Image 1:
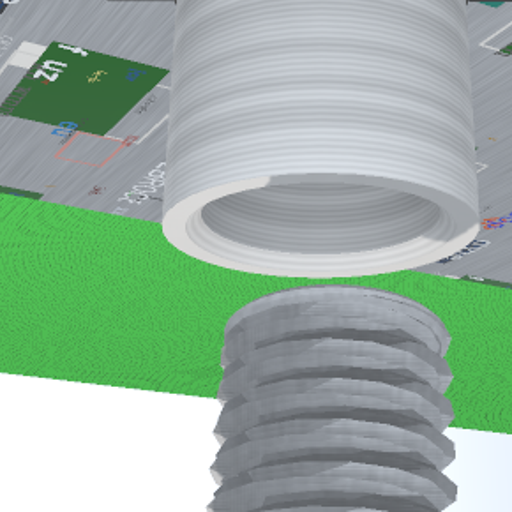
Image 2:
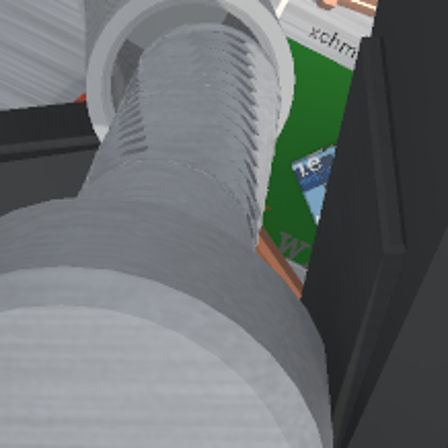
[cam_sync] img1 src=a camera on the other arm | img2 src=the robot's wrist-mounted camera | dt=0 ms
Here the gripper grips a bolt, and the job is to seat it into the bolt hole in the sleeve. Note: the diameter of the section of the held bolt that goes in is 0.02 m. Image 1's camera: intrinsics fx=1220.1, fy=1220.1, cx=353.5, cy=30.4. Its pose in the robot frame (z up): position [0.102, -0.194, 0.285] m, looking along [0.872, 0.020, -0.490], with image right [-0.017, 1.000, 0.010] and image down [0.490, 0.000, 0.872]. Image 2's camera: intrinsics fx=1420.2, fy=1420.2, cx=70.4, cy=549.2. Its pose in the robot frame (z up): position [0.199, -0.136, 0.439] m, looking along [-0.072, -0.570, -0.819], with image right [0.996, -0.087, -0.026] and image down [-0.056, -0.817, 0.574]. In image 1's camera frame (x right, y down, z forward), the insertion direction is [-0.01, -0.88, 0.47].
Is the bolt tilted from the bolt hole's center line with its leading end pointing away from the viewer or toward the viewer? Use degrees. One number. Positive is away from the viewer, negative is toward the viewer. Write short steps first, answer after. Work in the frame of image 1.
Leading end at (336, 332)
10 mm back along its center line: (333, 447)
If it were straight, that would be at (336, 453)
The difference has a component of 3.7 px toward the viewer
At about 2.07 px/mm, that's 3.7 / 2.07 = 1.8 mm
Its back end leans asin(1.8 / 10) = 10° that way, so its leading end points away from the viewer
=> 10

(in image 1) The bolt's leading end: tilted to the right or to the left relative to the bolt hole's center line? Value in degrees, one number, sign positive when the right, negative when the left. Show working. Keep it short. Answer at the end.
Leading end at (336, 332)
10 mm back along its center line: (333, 447)
If it were straight, that would be at (336, 453)
The difference has a component of 2.7 px to the left
At about 12.23 px/mm, that's 2.7 / 12.23 = 0.2 mm
Its back end leans asin(0.2 / 10) = 1° that way, so its leading end points to the right
=> 1

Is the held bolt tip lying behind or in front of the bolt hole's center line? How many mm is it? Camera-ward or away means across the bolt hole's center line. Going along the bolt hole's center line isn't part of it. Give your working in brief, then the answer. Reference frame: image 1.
Image 1: leading end at (336, 332), bolt hole at (321, 231)
Image 2: leading end at (205, 97), bolt hole at (189, 88)
Let g be the gap along the axis, d the offset away from image 1's camera, and s the offset to the right in image 1
s ≈ 1.3 mm
In image 1 it looks 8.6 mm out along the axis: 0.95 g + 0.32 d = 8.6
In image 2 it looks 1.7 mm across the axis (right is positive): 0.99 d + 0.16 s = 1.7
Solving: g = 8.5 mm, d = 1.5 mm
=> 1.5 mm behind

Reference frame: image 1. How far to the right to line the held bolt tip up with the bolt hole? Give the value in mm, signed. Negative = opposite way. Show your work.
Leading end at (336, 332), bolt hole at (321, 231)
Gap along the axis ≈ 8.5 mm
Pushed straight in, it lands at (335, 237)
Its miss has a component of 14.4 px to the right
Scale that way ≈ 11.24 px/mm
Offset = 14.4 / 11.24 = 1.3 mm
=> -1.3

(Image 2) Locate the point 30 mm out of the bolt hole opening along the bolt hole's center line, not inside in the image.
(205, 166)

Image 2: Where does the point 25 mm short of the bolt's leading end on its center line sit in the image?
(182, 172)

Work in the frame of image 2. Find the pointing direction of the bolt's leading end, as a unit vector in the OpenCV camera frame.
[0.18, -0.59, 0.78]

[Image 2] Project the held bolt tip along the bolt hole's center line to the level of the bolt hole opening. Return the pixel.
(201, 77)

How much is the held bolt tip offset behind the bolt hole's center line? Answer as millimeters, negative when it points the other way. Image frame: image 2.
-1.0

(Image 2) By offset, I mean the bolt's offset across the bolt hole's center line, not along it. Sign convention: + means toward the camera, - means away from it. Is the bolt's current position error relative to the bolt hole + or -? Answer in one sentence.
The error is +.
